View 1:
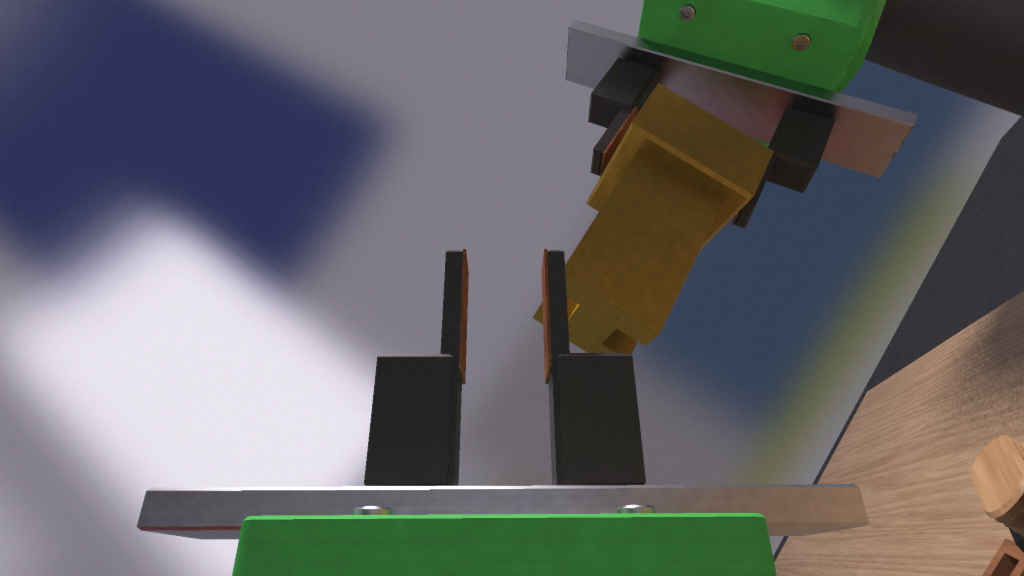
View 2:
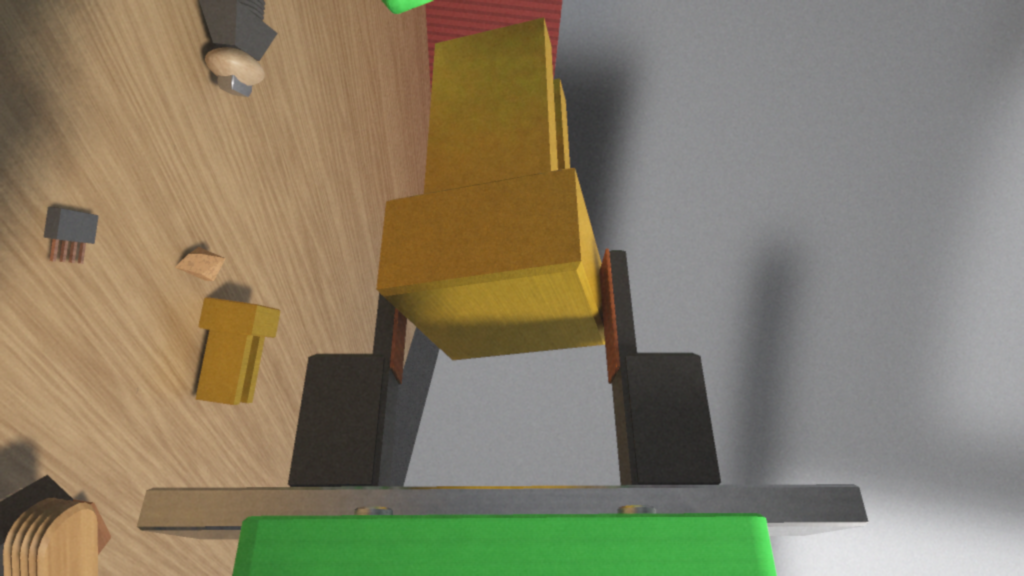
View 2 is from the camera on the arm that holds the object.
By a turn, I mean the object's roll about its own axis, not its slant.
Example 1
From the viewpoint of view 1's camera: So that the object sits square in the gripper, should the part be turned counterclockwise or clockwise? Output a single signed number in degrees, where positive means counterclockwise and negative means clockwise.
16

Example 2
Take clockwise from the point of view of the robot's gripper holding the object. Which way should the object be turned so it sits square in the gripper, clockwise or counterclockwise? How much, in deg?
Clockwise, 16°

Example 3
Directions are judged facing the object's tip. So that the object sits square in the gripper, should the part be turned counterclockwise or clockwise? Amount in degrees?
Counterclockwise, 16°

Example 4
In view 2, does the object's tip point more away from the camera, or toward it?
Away
